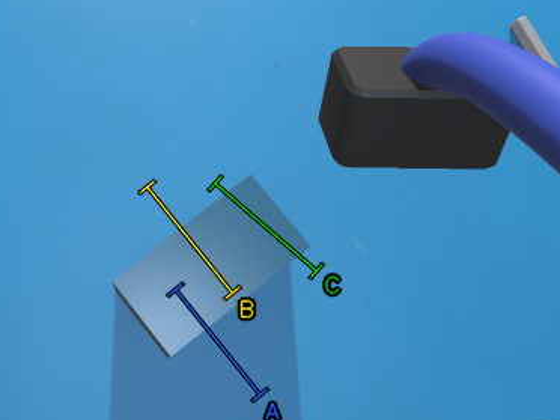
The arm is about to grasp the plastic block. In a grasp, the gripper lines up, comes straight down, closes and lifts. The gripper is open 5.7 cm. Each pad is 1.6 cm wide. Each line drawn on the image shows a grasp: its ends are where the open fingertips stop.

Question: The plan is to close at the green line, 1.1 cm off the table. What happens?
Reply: It's held firmly, and lifts cleanly.
